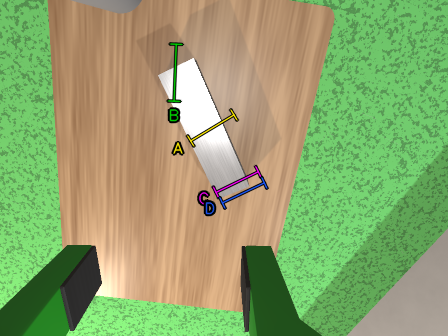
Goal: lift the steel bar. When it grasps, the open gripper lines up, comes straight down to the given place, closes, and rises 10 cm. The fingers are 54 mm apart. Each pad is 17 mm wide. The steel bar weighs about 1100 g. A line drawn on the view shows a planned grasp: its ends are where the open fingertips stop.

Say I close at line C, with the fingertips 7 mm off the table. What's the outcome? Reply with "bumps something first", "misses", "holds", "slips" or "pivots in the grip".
pivots in the grip
